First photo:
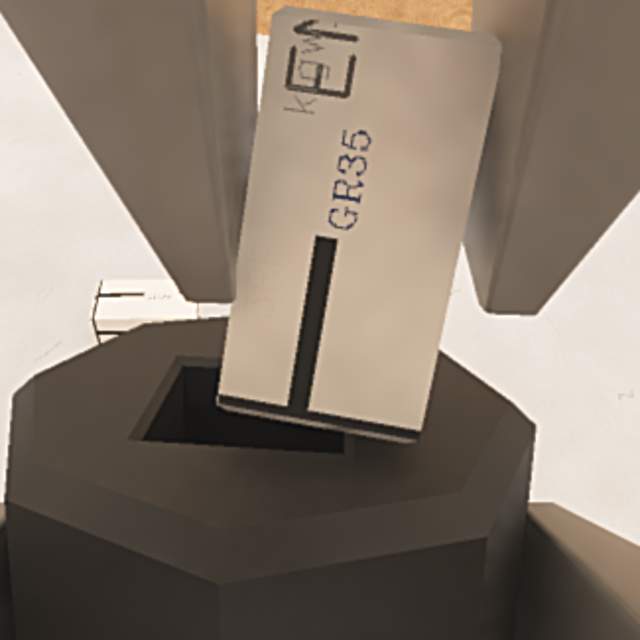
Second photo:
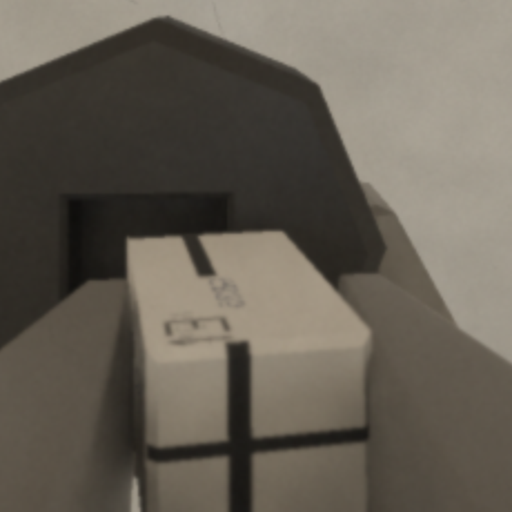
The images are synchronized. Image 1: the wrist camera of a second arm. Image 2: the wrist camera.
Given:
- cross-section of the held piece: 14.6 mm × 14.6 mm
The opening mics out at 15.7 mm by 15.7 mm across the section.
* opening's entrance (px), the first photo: (252, 398)
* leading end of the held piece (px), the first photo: (318, 389)
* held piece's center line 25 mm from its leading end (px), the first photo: (373, 76)
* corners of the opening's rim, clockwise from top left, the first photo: (182, 358), (346, 367), (344, 449), (138, 436)
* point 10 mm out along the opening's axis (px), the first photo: (253, 285)
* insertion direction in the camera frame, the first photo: [0.00, 0.97, 0.24]
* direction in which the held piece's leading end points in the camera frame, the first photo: [-0.14, 0.96, 0.25]
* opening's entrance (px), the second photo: (147, 281)
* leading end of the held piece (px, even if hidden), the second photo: (204, 308)
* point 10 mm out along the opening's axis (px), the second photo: (138, 317)
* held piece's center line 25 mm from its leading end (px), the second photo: (253, 433)
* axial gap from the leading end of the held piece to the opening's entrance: 2 mm
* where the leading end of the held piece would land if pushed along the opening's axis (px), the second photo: (204, 300)
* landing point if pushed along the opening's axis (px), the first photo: (317, 412)

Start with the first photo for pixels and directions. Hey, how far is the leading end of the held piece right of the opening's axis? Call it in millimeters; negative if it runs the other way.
5

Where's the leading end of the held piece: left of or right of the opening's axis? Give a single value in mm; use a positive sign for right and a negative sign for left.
5

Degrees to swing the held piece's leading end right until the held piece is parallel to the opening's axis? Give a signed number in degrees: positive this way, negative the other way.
8

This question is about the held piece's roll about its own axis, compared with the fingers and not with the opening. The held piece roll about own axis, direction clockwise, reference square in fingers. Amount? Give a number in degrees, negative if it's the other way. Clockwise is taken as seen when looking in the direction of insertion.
0

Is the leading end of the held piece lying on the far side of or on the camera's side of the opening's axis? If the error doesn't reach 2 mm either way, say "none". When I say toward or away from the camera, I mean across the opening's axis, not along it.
camera's side

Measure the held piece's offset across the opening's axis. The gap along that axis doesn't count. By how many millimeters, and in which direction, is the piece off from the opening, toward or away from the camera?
2 mm toward the camera

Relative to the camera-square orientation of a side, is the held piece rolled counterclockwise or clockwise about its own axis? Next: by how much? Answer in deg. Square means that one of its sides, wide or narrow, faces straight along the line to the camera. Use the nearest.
counterclockwise, 2°

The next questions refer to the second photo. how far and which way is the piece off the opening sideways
6 mm right

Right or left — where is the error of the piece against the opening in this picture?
Right
